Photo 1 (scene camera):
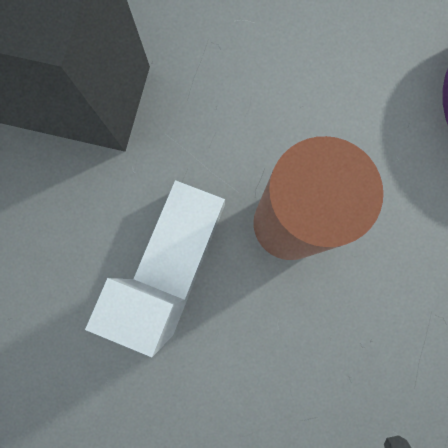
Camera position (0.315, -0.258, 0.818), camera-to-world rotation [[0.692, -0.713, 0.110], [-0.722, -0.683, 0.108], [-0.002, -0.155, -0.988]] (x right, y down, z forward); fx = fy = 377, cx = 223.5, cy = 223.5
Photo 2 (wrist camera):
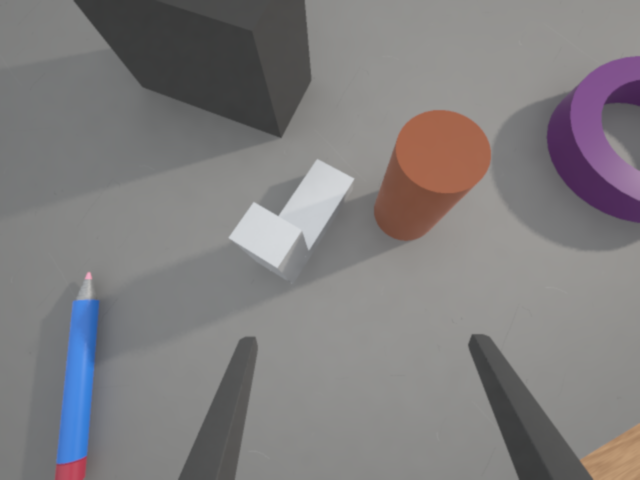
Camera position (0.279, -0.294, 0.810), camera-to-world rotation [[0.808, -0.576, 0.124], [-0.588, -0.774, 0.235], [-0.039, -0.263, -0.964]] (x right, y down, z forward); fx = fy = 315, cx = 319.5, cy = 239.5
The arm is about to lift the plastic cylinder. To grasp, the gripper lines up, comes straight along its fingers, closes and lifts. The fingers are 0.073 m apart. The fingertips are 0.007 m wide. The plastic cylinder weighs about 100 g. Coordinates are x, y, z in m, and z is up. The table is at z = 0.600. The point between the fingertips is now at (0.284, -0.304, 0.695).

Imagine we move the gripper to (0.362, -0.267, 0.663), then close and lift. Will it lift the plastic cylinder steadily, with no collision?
Yes.

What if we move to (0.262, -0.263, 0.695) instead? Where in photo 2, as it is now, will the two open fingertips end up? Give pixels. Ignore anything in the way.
(148, 285) and (345, 282)

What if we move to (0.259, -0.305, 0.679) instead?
(213, 382) and (403, 381)

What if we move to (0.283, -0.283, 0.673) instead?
(239, 301) and (409, 298)

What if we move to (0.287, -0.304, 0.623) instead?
(290, 332) and (419, 330)

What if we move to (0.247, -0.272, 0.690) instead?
(132, 328) and (326, 326)

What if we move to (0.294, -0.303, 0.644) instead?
(296, 324) and (441, 322)

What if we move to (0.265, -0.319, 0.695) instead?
(231, 417) and (456, 416)

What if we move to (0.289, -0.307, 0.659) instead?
(287, 339) and (448, 337)
